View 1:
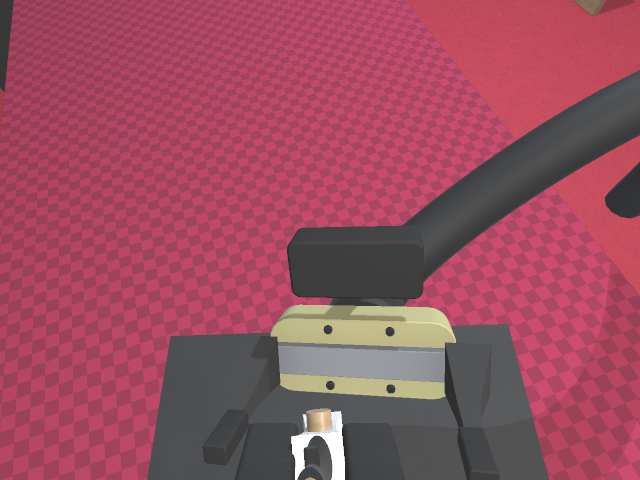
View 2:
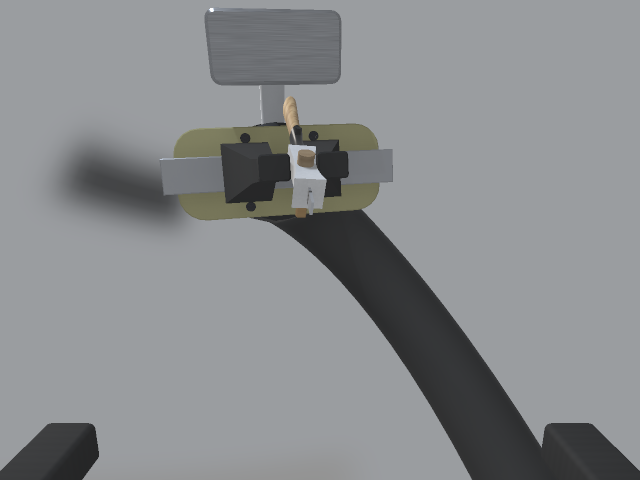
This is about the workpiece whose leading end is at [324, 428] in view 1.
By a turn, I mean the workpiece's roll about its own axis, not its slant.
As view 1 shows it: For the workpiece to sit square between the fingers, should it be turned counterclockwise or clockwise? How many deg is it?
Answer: 5° clockwise

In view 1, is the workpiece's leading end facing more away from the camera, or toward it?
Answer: Away

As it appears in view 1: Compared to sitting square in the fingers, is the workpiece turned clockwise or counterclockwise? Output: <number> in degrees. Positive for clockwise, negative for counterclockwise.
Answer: -5
